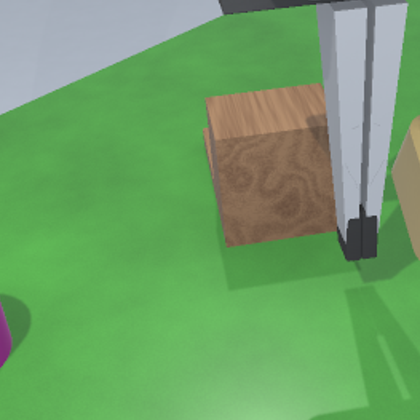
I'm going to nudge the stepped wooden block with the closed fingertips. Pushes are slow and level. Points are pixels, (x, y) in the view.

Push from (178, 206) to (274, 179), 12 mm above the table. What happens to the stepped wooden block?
It slides along with almost no turn.
